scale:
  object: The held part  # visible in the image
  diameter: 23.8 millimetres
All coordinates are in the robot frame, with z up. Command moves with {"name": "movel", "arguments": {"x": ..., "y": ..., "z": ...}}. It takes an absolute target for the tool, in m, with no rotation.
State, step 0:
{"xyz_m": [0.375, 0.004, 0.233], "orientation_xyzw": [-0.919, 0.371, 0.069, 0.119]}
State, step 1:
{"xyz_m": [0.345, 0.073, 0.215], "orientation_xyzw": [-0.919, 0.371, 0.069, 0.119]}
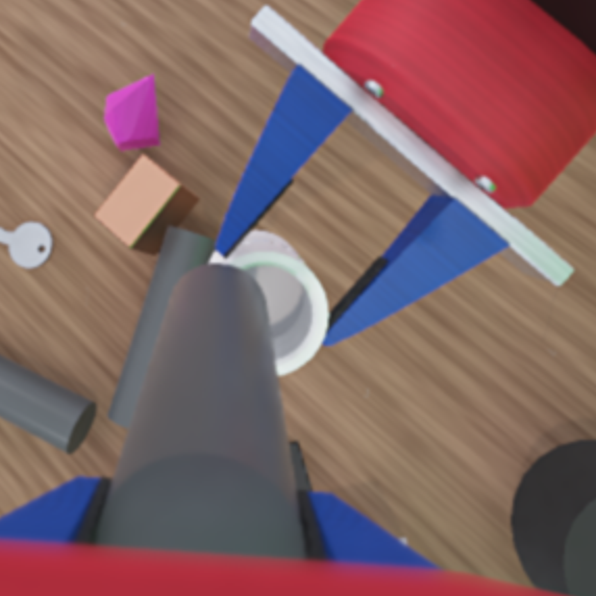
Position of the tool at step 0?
[0.375, 0.004, 0.233]
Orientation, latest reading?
[-0.919, 0.371, 0.069, 0.119]
